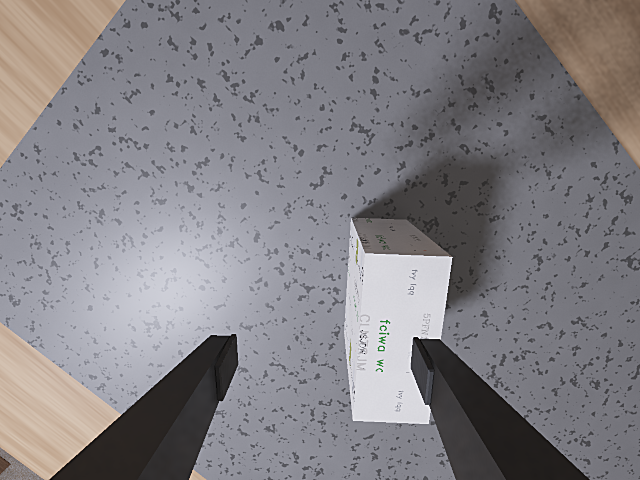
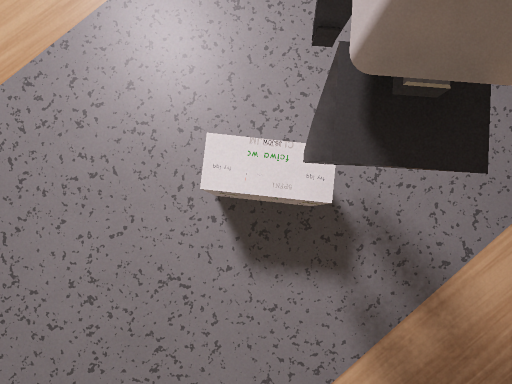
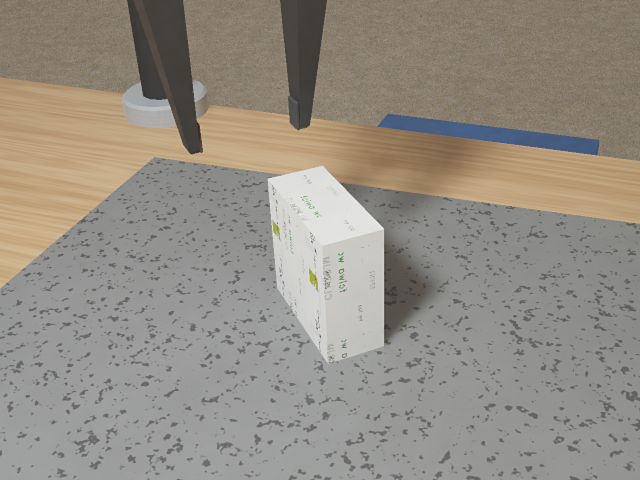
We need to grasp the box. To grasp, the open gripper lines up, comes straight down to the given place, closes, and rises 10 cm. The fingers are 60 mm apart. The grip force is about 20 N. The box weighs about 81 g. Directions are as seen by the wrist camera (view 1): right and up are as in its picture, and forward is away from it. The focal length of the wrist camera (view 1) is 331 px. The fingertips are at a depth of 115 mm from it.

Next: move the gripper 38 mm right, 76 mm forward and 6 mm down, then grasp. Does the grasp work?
Yes

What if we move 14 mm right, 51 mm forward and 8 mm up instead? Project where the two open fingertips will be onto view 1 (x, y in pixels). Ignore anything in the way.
[291, 300] and [411, 302]

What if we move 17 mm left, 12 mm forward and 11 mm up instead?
[201, 311] and [358, 313]
